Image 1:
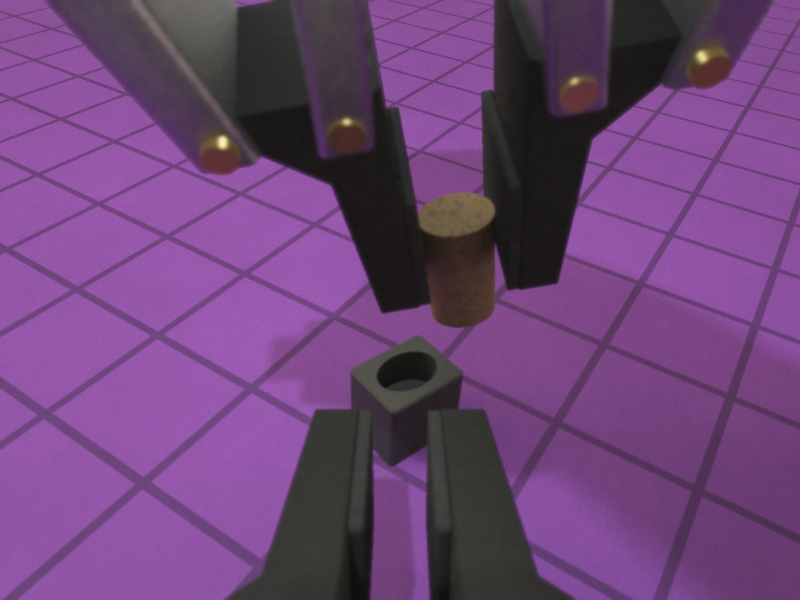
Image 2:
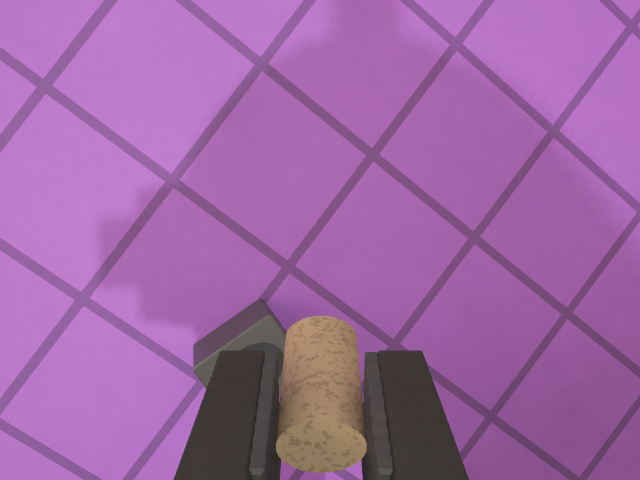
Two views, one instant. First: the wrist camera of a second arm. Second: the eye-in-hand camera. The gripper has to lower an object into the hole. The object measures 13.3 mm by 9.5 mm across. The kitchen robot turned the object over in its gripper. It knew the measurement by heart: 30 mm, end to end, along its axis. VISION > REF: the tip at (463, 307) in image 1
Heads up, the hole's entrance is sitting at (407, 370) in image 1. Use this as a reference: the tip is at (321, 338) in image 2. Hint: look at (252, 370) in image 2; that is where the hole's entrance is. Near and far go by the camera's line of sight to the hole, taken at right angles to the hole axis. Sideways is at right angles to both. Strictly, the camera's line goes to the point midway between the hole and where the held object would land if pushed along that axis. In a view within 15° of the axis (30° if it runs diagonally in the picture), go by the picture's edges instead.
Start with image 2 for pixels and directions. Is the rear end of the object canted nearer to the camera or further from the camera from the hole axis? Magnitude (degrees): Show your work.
Tip at (321, 338)
30 mm back along its center line: (321, 446)
If it were straight, that would be at (361, 391)
The difference has a component of 35.1 px further from the camera
At about 6.49 px/mm, that's 35.1 / 6.49 = 5.4 mm
Its rear end leans asin(5.4 / 30) = 10° that way, so its tip points nearer to the camera
Answer: further, 10 degrees
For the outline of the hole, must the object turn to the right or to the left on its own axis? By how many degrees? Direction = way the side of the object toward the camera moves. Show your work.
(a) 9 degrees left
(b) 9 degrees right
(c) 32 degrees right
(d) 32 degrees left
Across its tip, its midline runs from (286, 338) to (356, 338)
Matched to the hole, that would run from (291, 353) to (351, 321)
So it's rolled about 32° to the right
Answer: d
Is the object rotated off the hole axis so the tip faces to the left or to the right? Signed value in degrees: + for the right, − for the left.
17
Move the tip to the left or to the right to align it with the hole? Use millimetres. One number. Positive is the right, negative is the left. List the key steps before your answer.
Tip at (321, 338), hole at (252, 370)
Gap along the axis ≈ 9.4 mm
Pushed straight in, it lands at (312, 326)
Its miss has a component of 73.2 px to the right
Scale that way ≈ 5.06 px/mm
Offset = 73.2 / 5.06 = 14.5 mm
Answer: -14.5
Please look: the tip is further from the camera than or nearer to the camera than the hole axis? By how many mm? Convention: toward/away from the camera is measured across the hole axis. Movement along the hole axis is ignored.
nearer, 2.5 mm
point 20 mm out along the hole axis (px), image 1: (412, 295)
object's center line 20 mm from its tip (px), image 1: (458, 249)
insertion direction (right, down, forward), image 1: [-0.04, 0.77, 0.63]
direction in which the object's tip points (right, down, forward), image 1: [0.12, 0.54, 0.83]
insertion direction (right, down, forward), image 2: [-0.19, -0.11, 0.98]
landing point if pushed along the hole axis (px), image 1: (458, 340)
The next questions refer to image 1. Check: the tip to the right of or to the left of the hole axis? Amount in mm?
right, 10.1 mm
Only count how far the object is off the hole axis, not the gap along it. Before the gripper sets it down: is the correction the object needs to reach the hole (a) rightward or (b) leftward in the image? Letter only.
b
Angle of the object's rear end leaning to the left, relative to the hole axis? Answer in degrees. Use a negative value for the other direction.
7
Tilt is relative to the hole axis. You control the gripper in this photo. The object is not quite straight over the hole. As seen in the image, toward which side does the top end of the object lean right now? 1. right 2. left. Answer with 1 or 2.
2
